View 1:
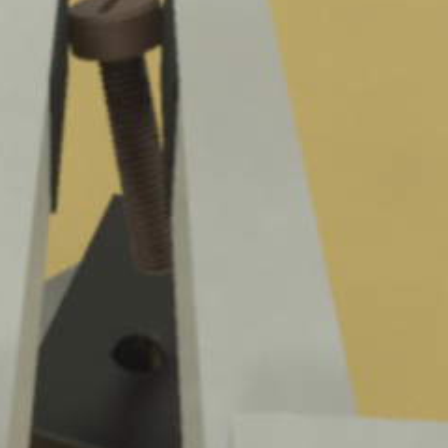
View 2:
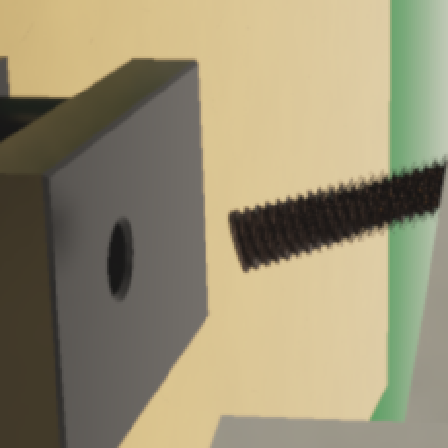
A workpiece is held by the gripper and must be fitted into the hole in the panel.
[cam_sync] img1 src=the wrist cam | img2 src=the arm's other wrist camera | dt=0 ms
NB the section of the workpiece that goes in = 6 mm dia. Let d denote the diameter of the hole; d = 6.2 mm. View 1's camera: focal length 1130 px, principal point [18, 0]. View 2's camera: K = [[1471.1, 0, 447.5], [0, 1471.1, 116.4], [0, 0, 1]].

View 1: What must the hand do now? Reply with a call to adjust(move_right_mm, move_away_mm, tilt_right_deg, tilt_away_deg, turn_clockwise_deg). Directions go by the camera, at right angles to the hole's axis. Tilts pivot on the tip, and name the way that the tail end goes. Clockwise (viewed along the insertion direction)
adjust(-2.0, -6.4, 12, -13, 0)
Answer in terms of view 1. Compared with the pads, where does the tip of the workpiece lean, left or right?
Right
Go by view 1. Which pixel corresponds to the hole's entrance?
[138, 350]
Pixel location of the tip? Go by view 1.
[158, 263]
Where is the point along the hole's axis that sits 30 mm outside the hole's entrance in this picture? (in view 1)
[146, 154]
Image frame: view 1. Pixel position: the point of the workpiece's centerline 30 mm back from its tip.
[117, 35]
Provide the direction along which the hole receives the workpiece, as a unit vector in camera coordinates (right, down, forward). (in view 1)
[0.02, 0.87, 0.49]
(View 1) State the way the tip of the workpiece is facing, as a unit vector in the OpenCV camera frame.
[0.19, 0.95, 0.25]
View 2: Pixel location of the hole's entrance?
[121, 259]
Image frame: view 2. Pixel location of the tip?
[236, 242]
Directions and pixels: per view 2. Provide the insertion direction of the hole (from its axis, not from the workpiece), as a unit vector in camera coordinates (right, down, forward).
[-1.00, -0.02, 0.09]
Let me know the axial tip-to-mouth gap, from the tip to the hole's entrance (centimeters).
0.9 cm
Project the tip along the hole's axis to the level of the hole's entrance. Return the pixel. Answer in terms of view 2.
[143, 240]
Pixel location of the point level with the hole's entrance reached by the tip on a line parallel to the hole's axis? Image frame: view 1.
[156, 313]
